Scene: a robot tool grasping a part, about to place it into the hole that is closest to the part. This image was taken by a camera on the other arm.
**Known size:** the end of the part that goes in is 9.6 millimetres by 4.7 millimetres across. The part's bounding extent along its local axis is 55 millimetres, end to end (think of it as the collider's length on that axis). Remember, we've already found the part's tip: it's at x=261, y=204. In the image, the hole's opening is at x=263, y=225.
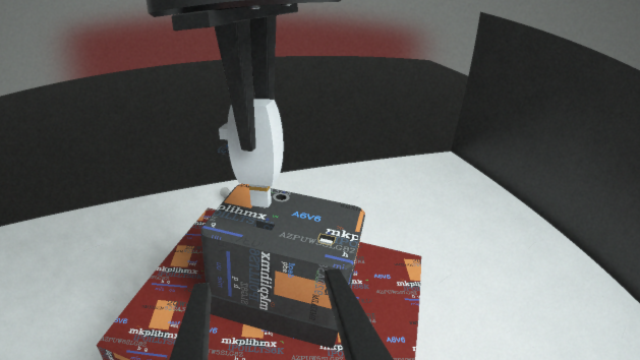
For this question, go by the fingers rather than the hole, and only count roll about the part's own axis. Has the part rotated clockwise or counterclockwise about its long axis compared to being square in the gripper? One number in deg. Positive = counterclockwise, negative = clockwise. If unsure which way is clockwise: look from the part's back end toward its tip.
5
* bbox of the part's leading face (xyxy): [251, 201, 270, 207]
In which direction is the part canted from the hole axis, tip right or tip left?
right
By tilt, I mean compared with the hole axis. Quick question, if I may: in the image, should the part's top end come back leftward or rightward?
It should come back 6° rightward.
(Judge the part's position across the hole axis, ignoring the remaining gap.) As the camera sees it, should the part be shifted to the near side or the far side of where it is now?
the far side
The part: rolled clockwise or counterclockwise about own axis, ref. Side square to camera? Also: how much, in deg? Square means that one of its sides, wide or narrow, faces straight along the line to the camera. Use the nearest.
clockwise, 22 degrees
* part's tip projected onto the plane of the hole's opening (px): x=260, y=227
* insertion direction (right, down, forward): [-0.03, 0.79, 0.61]
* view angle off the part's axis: 60 degrees
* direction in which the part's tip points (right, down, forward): [0.07, 0.82, 0.57]
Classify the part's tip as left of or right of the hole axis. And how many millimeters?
left, 2 mm
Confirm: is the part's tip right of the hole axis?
no
